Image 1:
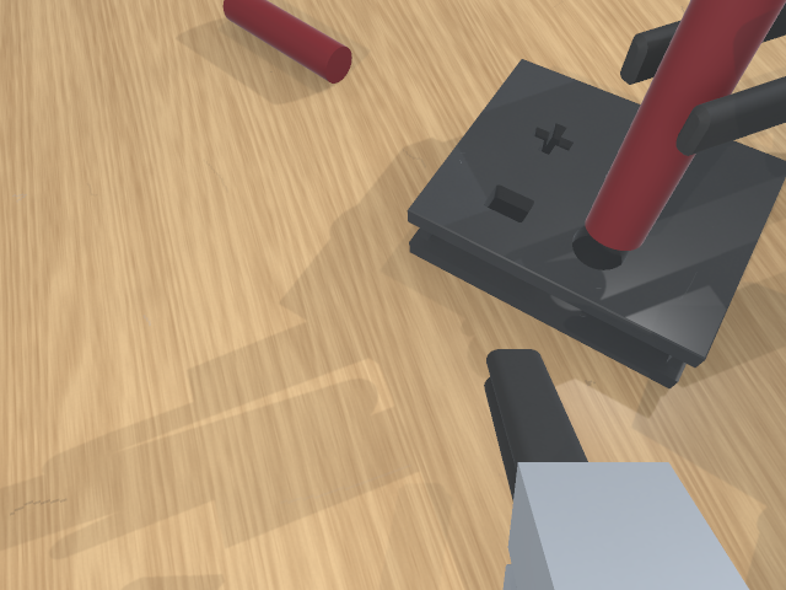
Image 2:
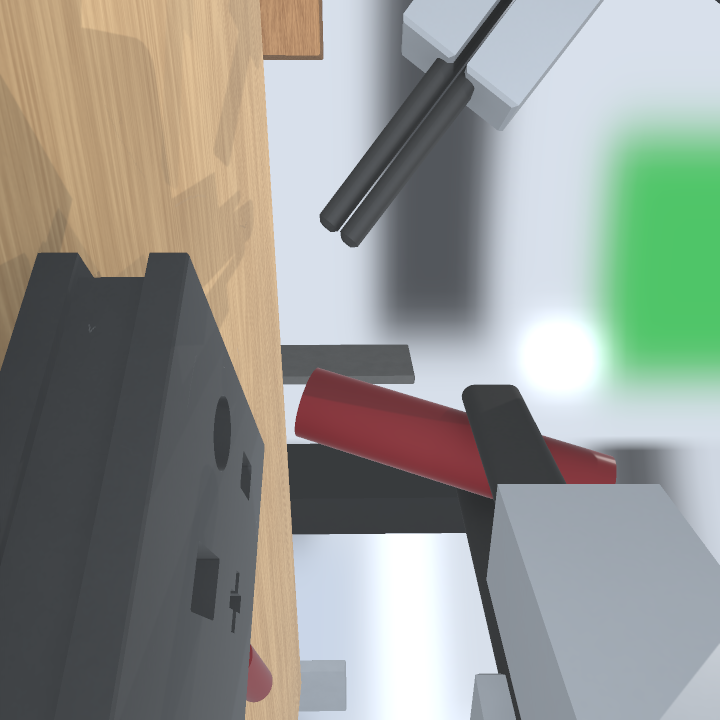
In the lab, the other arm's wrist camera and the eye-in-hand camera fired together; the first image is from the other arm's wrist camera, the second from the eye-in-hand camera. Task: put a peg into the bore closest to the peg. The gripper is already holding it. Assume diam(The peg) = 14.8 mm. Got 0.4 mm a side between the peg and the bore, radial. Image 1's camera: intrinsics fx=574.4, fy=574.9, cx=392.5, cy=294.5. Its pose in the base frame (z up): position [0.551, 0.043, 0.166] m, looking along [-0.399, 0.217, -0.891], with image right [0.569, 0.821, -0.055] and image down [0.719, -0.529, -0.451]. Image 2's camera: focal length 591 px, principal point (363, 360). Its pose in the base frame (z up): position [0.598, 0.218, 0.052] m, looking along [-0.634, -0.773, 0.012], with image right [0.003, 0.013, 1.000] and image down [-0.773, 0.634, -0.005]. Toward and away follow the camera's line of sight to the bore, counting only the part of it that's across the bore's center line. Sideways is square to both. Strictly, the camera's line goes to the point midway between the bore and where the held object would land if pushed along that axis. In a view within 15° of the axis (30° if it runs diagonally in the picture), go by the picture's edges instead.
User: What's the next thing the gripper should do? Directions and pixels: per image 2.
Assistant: Tilt the peg's back end 17.4° up in the image and 7.5° away from the camera, pivoting on its tip. Shift the peg 6.3 mm down in the image and 1.0 mm towards the camera. Then push it straight in.
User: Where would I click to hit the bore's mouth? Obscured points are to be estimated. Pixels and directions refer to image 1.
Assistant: (600, 246)
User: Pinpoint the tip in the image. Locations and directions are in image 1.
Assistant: (614, 230)
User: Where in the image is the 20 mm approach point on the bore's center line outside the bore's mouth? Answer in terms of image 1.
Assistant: (621, 204)
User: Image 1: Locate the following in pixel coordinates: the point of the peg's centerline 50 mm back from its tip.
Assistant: (721, 29)
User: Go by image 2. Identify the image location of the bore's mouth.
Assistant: (222, 433)
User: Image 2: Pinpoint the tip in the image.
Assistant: (308, 402)
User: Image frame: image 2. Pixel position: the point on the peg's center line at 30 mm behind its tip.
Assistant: (448, 445)
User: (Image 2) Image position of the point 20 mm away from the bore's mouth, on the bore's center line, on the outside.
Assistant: (320, 432)
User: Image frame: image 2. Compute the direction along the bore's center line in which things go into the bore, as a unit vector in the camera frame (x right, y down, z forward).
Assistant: [-1.00, 0.01, -0.01]
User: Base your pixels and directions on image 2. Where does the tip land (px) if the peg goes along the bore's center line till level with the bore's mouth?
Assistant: (224, 402)
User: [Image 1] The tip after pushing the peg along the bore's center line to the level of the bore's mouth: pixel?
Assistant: (596, 264)
